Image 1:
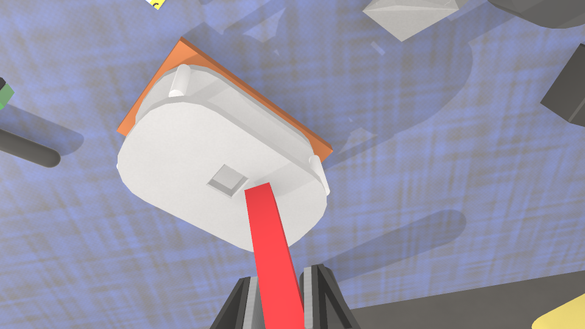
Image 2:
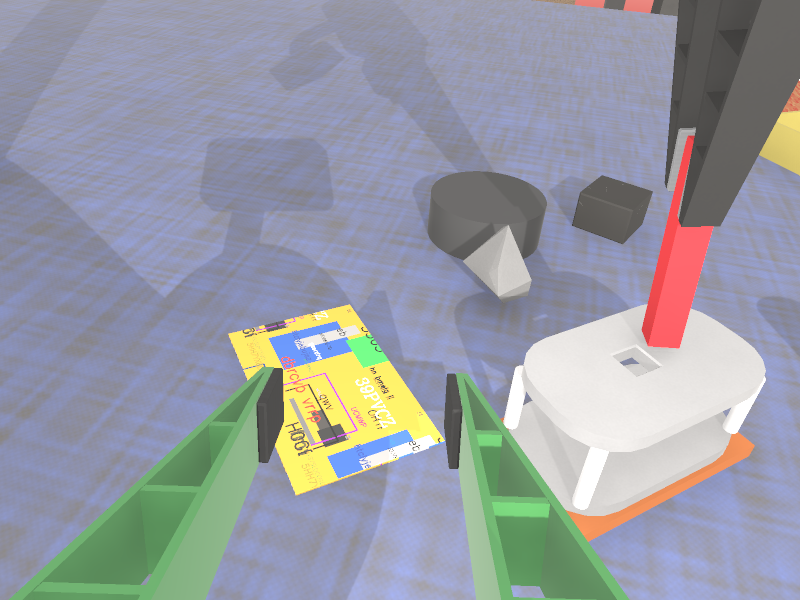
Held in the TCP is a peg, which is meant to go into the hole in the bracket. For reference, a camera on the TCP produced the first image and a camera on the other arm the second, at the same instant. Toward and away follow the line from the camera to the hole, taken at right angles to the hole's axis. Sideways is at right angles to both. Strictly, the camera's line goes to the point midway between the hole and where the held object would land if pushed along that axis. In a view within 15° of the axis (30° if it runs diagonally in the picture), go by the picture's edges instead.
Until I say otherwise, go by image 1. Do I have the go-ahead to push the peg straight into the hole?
Not yet. Tilt the peg's back end 4° left and 5° away from the camera, pivoting on its tip. Roll it 35° counterclockwise, as seen from its back end. Move the peg 11.9 mm left and 5.7 mm toward the camera. Then slide it straight in.

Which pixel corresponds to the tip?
x=260, y=196

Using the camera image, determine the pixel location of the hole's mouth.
x=228, y=182

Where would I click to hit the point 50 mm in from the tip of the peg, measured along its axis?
x=282, y=298

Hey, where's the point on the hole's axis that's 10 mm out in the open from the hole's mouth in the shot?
x=227, y=199

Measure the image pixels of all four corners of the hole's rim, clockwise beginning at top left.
x=224, y=165, x=248, y=179, x=231, y=197, x=207, y=184

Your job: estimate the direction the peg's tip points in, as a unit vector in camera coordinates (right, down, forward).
[-0.19, -0.48, 0.86]

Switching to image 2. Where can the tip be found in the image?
x=660, y=338

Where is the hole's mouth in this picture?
x=636, y=359

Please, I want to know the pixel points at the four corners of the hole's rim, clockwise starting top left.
x=612, y=354, x=636, y=345, x=661, y=365, x=636, y=375

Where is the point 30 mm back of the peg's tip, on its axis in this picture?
x=681, y=256

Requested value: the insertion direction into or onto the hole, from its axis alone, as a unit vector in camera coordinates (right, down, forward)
[-0.06, 0.81, 0.59]

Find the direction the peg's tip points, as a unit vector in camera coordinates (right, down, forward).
[0.00, 0.86, 0.51]

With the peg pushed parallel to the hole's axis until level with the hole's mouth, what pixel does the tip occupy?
x=658, y=343

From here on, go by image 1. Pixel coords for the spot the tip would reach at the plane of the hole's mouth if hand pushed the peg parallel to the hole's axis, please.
x=260, y=193

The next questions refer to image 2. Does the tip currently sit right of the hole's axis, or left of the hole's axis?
Right

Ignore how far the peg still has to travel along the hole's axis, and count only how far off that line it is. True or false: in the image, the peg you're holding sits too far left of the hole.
False
